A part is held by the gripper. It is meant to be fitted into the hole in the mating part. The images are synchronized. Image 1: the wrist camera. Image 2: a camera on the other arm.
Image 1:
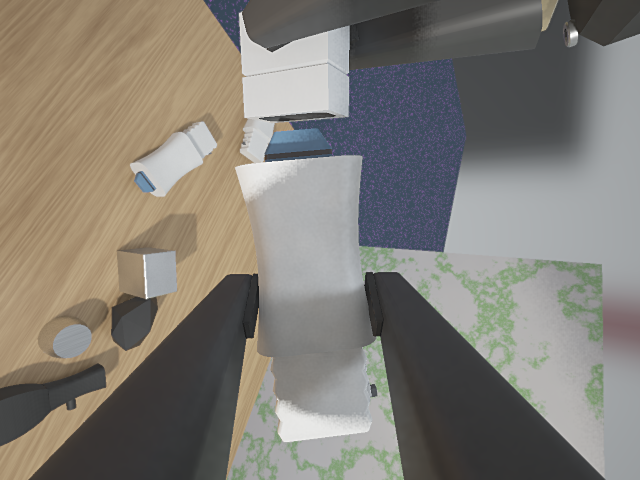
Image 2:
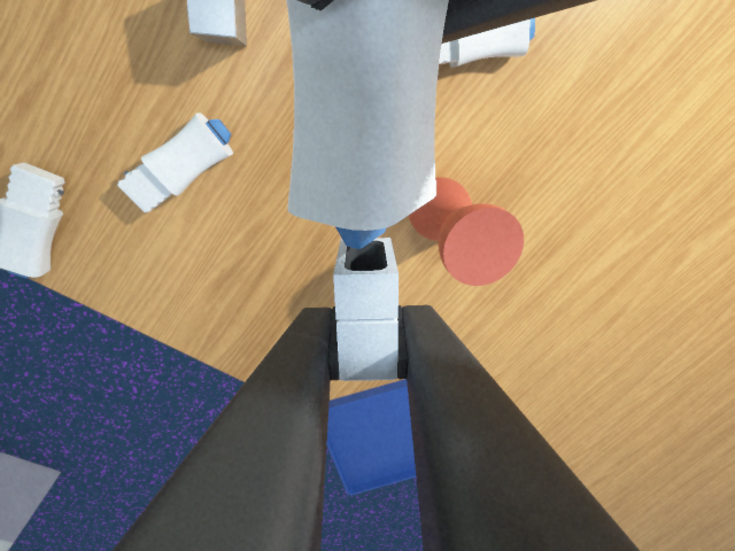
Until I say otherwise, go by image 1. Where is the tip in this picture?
(296, 131)
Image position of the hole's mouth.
(296, 117)
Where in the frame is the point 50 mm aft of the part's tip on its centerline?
(315, 324)
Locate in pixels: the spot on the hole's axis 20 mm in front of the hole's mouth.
(298, 198)
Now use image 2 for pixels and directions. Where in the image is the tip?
(365, 238)
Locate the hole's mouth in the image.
(365, 253)
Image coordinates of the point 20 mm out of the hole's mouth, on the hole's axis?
(363, 153)
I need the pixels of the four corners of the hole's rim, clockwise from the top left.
(350, 241), (380, 240), (384, 269), (347, 270)
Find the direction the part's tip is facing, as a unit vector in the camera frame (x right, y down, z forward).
[-0.03, 0.88, 0.48]
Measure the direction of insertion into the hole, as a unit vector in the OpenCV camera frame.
[0.02, 0.93, 0.37]
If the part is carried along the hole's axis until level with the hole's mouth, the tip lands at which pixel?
(366, 253)
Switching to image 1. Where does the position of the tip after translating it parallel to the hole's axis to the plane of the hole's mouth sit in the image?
(295, 117)
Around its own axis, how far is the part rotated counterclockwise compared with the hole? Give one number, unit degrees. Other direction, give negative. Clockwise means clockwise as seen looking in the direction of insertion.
-30
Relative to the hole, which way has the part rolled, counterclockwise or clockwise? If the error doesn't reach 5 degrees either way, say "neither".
clockwise
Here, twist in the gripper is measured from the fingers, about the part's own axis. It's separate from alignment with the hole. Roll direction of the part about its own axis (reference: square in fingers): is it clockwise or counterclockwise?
clockwise
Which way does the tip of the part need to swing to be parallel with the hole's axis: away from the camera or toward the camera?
toward
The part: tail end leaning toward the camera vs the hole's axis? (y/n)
yes
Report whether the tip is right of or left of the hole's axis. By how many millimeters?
left, 0.2 mm
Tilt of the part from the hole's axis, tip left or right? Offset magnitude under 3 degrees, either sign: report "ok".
left
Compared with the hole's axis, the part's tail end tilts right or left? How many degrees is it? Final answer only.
right, 4 degrees
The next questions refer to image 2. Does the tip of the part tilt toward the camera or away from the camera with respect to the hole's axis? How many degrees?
away, 7 degrees
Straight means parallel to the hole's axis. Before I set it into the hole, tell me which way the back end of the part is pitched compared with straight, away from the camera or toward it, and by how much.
Toward the camera by 7°
